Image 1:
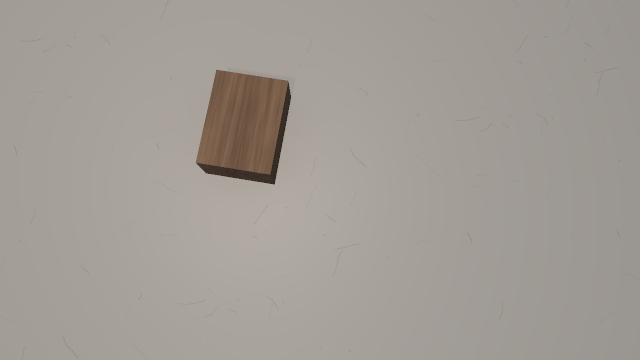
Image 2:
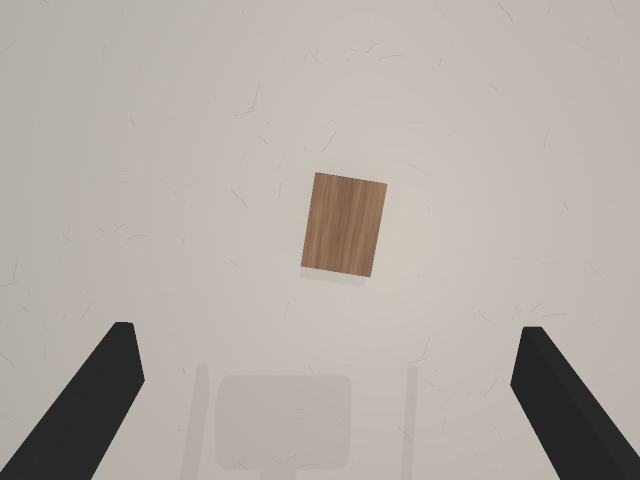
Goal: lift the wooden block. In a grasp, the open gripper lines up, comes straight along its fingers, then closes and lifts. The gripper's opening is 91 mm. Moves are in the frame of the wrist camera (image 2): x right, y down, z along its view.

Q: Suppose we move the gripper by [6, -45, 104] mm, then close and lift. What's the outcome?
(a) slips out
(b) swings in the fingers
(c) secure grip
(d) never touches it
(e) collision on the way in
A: c

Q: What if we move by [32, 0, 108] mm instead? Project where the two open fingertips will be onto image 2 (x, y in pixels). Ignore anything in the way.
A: [295, 296] and [482, 297]

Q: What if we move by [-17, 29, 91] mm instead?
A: [183, 364] and [387, 367]

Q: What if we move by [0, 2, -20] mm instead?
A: [98, 387] and [561, 393]

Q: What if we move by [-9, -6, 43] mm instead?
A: [165, 302] and [432, 305]

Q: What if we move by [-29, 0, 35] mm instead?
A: [92, 324] and [375, 327]
